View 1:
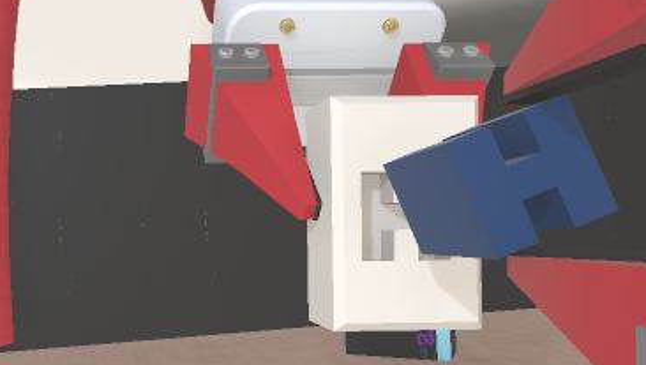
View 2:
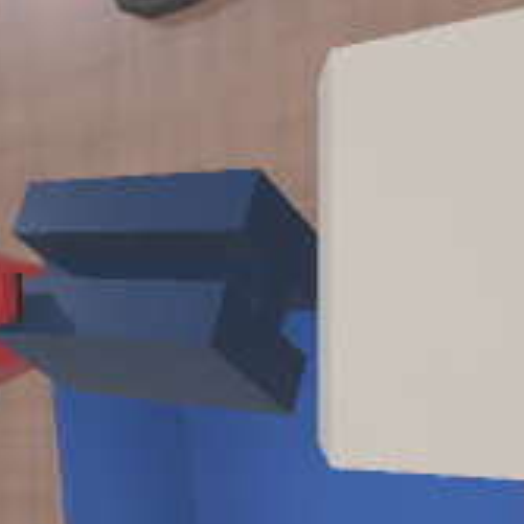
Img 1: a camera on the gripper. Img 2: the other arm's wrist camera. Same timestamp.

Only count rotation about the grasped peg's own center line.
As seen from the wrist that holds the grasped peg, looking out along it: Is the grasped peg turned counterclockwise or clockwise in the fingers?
counterclockwise
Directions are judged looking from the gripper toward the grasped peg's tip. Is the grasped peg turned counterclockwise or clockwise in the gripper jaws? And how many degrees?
counterclockwise, 22°
